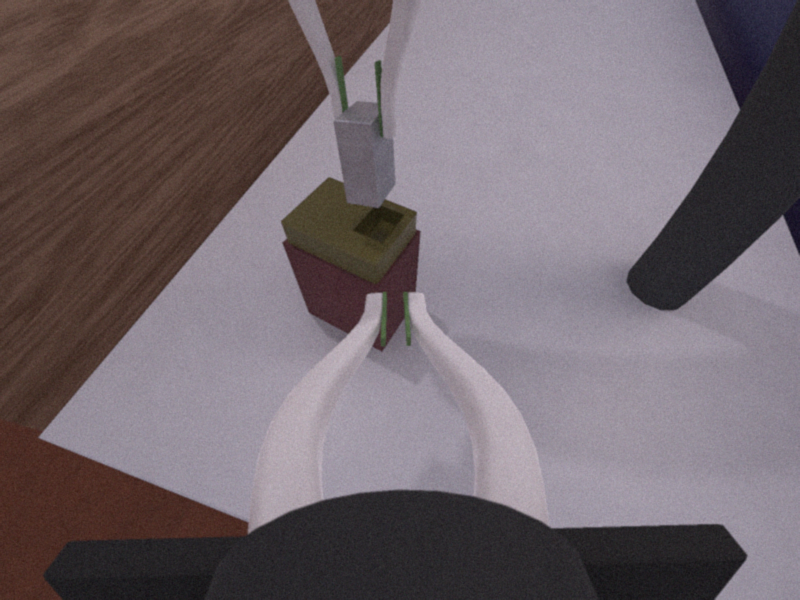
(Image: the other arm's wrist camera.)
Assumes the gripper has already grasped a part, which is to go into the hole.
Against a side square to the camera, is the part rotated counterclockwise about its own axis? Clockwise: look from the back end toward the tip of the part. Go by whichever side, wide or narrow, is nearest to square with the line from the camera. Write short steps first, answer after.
Across its tip, its midline runs from x=357, y=191 to x=386, y=196
Square to the camera, that would run from x=356, y=195 to x=387, y=192
So it's rolled about 26° clockwise
Final answer: No

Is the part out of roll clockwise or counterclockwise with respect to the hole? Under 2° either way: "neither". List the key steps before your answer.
Across its tip, its midline runs from x=357, y=191 to x=386, y=196
Matched to the hole, that would run from x=359, y=190 to x=385, y=197
So it's rolled about 10° counterclockwise
Final answer: Counterclockwise

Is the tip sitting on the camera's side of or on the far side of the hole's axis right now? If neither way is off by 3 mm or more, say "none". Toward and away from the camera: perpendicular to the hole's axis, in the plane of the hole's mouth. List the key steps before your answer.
Tip at x=372, y=193, hole at x=379, y=220
Gap along the axis ≈ 30.6 mm
Pushed straight in, it lands at x=374, y=225
Its miss has a component of 5.0 px towards the camera
Scale that way ≈ 0.92 px/mm
Offset = 5.0 / 0.92 = 5.4 mm
Final answer: Camera's side

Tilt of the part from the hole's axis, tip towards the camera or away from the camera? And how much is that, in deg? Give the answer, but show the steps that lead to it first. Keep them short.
If it were straight, the part would be seen about 51° from end-on
It's seen about 60° from end-on
Its back end leans 60 - 51 = 9° away from the camera, so its tip points towards the camera
Final answer: 9° towards

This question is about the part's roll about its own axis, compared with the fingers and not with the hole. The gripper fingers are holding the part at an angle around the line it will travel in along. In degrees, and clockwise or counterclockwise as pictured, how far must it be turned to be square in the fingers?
10 degrees, clockwise

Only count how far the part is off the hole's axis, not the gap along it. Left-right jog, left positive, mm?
-3.9 mm

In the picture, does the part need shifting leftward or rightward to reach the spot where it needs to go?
It needs shifting rightward.

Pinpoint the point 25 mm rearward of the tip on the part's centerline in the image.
x=368, y=159

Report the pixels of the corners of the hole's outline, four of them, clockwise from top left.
x=376, y=201, x=404, y=212, x=381, y=241, x=352, y=228

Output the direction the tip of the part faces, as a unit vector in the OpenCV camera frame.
[0.04, 0.69, 0.73]

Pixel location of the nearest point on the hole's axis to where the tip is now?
x=377, y=188

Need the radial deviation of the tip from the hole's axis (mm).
6.7
